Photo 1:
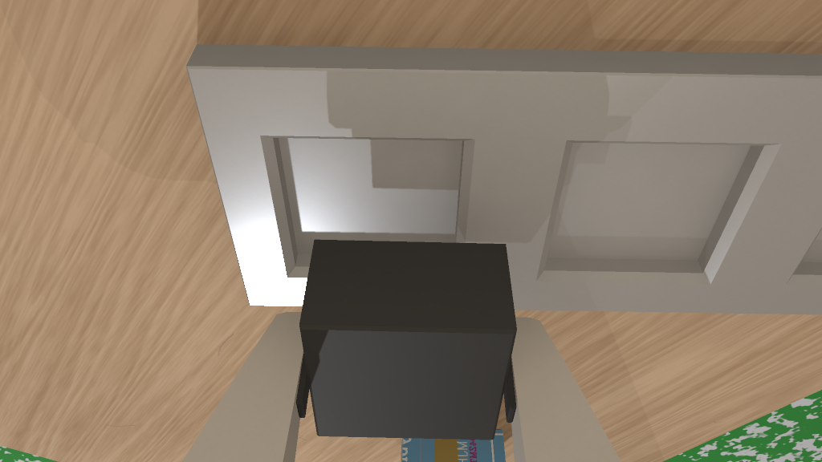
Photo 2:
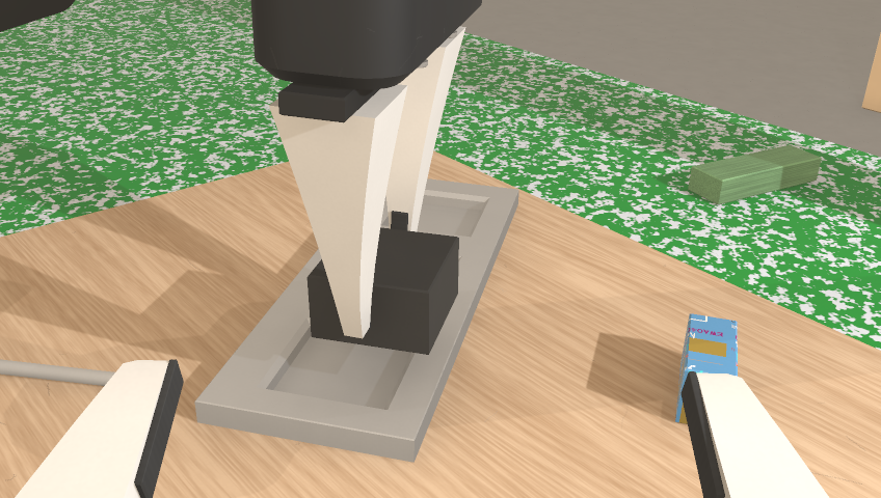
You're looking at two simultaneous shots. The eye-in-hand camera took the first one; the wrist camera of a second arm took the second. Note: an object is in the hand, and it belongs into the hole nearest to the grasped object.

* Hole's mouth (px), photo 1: (371, 215)
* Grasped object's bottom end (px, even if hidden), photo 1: (408, 301)
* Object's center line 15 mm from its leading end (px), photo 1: (407, 356)
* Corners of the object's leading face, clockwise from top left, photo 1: (317, 239), (502, 243), (484, 353), (330, 349)
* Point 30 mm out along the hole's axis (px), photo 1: (362, 320)
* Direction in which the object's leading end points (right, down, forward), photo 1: [0.01, -0.69, 0.73]
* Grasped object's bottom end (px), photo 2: (387, 315)
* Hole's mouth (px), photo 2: (343, 360)
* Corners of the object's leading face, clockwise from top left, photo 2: (353, 281), (455, 295), (427, 354), (313, 337)
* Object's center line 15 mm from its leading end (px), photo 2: (386, 276)
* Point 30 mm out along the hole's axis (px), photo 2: (341, 283)
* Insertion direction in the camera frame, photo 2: [-0.02, 0.89, 0.46]
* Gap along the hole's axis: 15 mm
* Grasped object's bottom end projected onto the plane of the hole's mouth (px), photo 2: (387, 351)
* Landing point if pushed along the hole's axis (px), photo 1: (409, 254)
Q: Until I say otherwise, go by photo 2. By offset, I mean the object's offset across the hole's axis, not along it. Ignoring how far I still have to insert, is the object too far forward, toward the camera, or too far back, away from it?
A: It's too far back.
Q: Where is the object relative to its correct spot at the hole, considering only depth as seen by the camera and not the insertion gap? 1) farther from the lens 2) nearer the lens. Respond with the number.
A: 1
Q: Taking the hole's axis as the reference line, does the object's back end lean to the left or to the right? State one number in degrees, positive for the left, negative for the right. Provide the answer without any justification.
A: +1
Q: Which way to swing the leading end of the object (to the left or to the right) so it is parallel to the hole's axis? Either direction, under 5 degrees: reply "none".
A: none
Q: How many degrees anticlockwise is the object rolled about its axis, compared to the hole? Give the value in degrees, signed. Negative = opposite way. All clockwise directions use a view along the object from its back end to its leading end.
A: -1
